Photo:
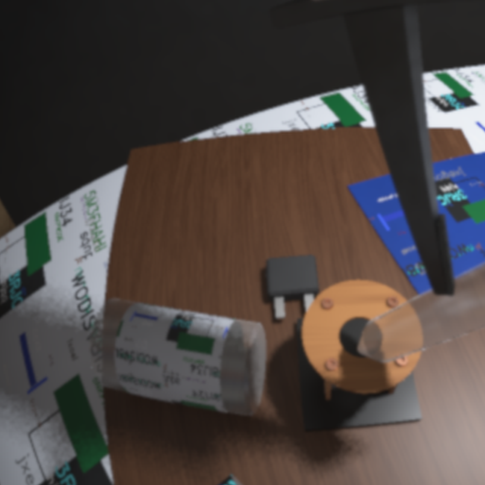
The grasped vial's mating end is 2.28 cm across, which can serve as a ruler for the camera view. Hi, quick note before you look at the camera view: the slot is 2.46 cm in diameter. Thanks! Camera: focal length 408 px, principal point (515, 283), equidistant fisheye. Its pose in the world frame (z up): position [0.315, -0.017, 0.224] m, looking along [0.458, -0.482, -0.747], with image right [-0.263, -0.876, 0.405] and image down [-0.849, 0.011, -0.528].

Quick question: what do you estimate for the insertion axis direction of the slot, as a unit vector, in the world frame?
[0.00, 0.00, -1.00]
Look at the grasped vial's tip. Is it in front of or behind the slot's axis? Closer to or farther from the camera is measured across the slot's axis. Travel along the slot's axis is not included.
in front
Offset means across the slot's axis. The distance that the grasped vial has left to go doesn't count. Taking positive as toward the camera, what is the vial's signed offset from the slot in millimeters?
+7.6 mm
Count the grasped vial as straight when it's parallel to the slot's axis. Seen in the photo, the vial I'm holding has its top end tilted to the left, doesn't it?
No
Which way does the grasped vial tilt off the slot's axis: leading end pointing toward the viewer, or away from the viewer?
away
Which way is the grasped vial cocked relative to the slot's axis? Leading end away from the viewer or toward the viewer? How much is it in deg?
3° away
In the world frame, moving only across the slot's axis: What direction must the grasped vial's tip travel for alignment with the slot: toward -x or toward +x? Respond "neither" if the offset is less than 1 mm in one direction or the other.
+x
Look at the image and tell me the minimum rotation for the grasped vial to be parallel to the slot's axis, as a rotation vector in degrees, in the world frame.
[-24, 10, 0]
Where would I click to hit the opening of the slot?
(360, 336)
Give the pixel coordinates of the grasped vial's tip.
(362, 348)
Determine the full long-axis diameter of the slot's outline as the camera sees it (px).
44
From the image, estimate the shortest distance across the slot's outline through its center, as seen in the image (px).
40
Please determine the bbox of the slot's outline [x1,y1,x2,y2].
[338, 316, 382, 357]
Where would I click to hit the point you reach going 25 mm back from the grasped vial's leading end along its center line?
(387, 337)
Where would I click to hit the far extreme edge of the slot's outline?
(364, 317)
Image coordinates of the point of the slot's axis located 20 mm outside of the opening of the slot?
(364, 319)
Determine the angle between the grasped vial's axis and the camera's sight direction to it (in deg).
33
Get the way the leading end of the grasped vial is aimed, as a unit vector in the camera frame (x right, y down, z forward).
[-0.77, 0.33, 0.55]
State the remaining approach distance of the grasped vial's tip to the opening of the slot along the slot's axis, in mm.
1.4 mm
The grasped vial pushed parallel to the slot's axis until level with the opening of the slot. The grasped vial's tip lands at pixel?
(361, 349)
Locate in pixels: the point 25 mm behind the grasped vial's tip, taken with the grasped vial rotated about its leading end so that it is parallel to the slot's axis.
(366, 328)
